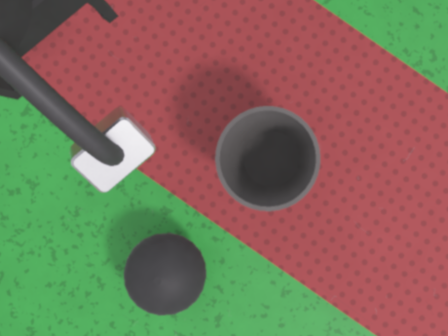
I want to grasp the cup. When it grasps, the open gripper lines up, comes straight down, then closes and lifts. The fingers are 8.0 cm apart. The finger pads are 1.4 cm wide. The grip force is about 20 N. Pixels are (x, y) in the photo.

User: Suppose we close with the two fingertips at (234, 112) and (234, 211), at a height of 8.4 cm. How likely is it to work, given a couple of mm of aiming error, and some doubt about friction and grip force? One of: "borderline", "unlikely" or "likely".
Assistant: borderline
